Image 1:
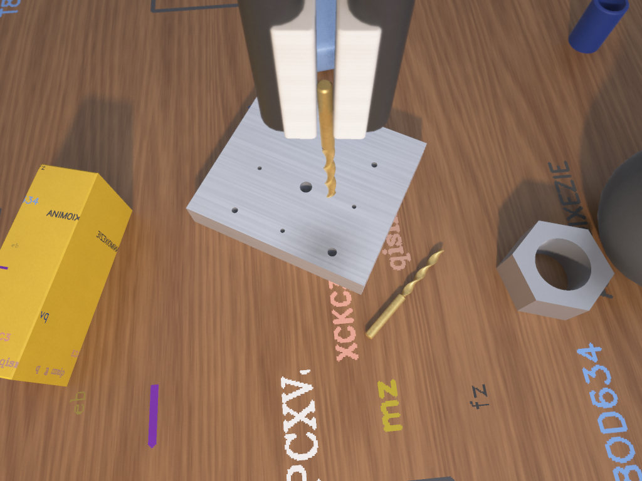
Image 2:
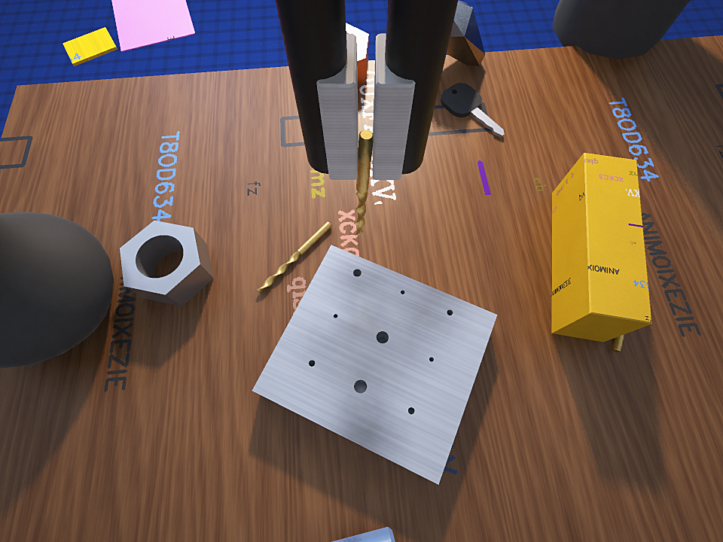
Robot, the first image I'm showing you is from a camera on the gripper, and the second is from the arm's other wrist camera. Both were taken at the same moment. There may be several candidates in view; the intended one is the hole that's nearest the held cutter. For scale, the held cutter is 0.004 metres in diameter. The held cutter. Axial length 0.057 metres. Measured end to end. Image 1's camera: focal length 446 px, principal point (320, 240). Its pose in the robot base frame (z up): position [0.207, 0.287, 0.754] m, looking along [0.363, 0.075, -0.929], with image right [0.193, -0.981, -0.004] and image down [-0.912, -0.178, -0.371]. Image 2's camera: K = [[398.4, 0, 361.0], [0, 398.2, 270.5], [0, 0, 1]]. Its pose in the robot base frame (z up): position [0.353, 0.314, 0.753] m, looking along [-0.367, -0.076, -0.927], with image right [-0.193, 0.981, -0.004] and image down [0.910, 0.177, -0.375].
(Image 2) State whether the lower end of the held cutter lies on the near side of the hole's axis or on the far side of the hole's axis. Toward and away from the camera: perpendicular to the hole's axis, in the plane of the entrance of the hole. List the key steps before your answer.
Image 2: leading end at (358, 232), hole at (357, 272)
Image 1: leading end at (331, 194), hole at (332, 252)
Let g be the gap along the axis, d the offset away from image 2's camera, and s the offset to the right in image 2
s ≈ 1.3 mm
In image 2 it looks 15.9 mm out along the axis: 0.37 g + 0.93 d - 0.01 s = 15.9
In image 1 it looks 20.6 mm out along the axis: 0.35 g - 0.93 d - 0.09 s = 20.6
Solving: g = 50.9 mm, d = -3.1 mm
Final answer: Near side

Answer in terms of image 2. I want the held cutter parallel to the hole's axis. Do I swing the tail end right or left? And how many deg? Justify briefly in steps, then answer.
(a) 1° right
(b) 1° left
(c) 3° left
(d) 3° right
Leading end at (358, 232)
50 mm back along its center line: (365, 150)
If it were straight, that would be at (357, 151)
The difference has a component of 8.1 px right
At about 3.53 px/mm, that's 8.1 / 3.53 = 2.3 mm
Its tail end leans asin(2.3 / 50) = 3° that way, so its leading end points left
Final answer: c
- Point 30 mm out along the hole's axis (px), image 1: (333, 226)
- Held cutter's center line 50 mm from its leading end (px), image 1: (325, 103)
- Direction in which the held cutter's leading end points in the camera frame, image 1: [0.05, 0.37, 0.93]
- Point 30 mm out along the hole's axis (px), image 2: (356, 248)
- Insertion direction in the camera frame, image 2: [0.00, 0.37, 0.93]
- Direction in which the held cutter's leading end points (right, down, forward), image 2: [-0.04, 0.38, 0.93]
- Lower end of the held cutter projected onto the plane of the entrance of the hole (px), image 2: (359, 278)
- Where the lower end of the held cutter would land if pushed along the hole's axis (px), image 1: (329, 245)

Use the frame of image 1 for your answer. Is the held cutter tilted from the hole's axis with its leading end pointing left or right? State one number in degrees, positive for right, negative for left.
3

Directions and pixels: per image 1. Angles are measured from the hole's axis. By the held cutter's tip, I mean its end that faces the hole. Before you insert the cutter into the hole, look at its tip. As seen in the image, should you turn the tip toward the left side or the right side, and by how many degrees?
The left side, 3 degrees
